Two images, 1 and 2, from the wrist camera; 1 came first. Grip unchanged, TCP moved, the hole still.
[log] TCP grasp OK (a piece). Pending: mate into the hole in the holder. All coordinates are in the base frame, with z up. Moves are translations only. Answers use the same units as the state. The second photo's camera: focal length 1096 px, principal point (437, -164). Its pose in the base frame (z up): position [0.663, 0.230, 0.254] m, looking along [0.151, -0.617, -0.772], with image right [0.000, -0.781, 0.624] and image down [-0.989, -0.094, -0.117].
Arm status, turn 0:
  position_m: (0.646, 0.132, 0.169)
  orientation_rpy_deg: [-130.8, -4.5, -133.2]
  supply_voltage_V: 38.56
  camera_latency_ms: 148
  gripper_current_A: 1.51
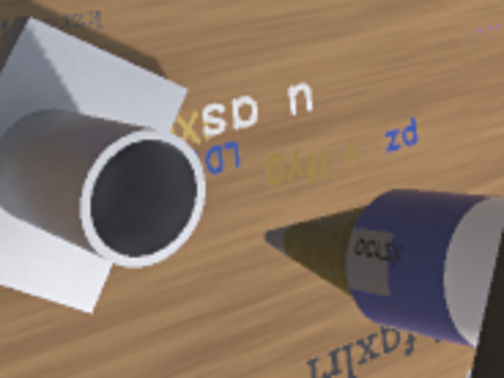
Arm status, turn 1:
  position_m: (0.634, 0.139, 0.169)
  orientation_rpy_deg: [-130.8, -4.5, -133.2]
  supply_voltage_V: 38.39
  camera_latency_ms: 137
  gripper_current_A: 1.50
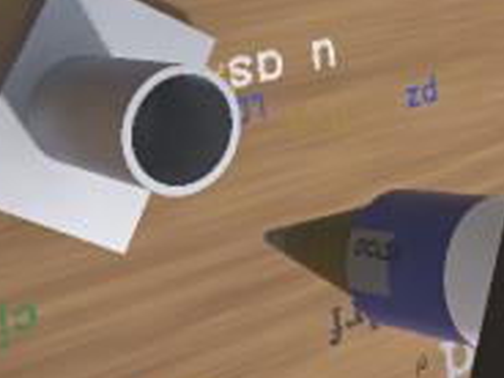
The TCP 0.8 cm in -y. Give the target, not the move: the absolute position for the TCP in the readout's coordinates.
(0.634, 0.131, 0.169)
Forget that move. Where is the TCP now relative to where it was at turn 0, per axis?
(-0.012, 0.007, 0.000)
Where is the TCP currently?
(0.634, 0.139, 0.169)
